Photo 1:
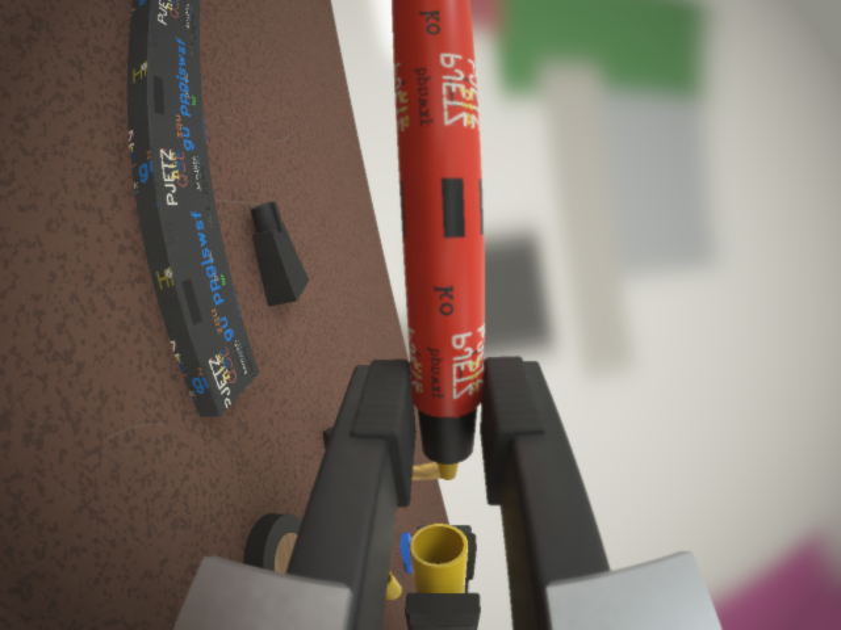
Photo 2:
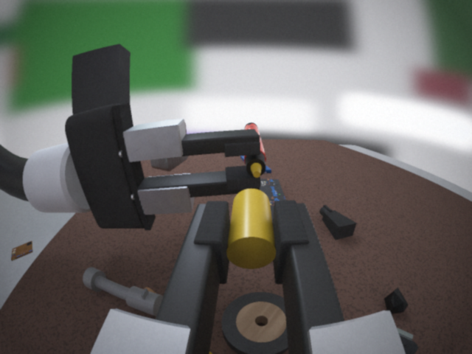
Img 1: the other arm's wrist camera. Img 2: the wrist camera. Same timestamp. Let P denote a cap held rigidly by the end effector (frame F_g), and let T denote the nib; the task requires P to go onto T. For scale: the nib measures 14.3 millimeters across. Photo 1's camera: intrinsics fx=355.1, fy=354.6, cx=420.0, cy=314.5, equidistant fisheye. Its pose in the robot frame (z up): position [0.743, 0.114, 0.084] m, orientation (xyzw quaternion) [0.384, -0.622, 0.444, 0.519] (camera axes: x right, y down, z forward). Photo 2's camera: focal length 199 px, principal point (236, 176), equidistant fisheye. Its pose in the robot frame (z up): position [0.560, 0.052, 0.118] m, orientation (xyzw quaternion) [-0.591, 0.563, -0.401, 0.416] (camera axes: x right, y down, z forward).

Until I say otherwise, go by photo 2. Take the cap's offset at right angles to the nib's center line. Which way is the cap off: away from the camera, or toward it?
away
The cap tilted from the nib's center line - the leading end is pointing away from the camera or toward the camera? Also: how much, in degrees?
0.0°
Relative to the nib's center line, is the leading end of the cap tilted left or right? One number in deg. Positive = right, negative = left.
1.1
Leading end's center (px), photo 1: (438, 544)
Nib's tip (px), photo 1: (448, 475)
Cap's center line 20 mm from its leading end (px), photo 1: (439, 575)
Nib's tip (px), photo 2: (256, 174)
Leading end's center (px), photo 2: (251, 204)
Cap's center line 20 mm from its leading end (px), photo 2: (251, 231)
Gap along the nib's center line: 0.0276 m
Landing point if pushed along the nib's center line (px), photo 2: (250, 178)
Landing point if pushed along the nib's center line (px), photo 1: (436, 485)
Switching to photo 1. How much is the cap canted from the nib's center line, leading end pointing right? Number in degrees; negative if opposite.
0.1
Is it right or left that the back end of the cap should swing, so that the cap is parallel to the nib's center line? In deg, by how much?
0.1° right
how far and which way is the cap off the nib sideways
3.0 mm left
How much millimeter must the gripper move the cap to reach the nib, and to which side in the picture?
3.0 mm to the right
